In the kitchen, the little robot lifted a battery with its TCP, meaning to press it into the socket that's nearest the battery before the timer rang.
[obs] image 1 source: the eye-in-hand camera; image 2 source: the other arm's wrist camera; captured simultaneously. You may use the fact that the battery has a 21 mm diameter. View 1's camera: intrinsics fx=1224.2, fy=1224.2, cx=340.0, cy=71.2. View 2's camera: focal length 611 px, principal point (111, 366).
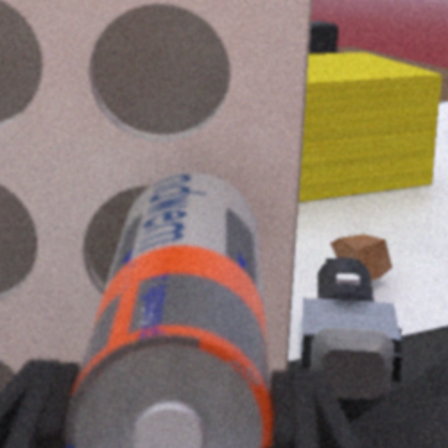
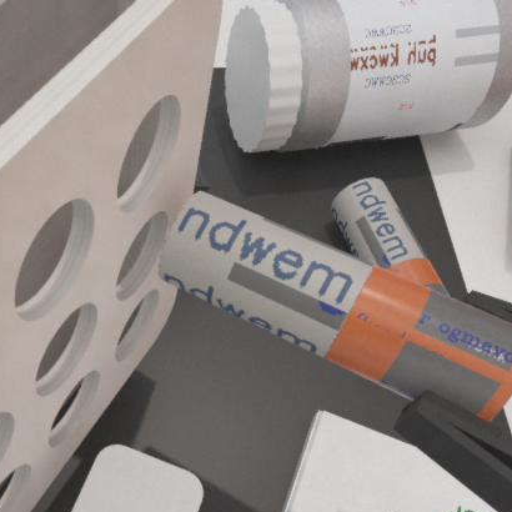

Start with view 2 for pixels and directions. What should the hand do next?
Move the battery 8 mm toward the bottom of the picture. Then slide it straight in.
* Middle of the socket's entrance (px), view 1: (151, 251)
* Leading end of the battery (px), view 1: (191, 236)
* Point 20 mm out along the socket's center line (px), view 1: (140, 295)
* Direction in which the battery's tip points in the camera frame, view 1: [-0.09, -0.15, 0.98]
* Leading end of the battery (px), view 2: (181, 236)
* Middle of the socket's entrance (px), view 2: (142, 256)
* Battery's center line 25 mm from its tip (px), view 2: (284, 283)
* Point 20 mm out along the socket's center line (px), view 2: (220, 297)
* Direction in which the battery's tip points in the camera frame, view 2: [-0.84, -0.46, 0.28]
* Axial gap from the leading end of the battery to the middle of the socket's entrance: 6 mm
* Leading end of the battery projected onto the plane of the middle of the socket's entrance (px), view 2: (158, 225)
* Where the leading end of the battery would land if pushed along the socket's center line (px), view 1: (193, 225)
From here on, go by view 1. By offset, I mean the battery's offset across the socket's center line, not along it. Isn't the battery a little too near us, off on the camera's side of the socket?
Yes
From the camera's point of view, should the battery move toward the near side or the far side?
Toward the far side.
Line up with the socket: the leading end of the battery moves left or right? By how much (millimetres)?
6 mm left
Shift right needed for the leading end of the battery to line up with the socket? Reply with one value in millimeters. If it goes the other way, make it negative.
-6
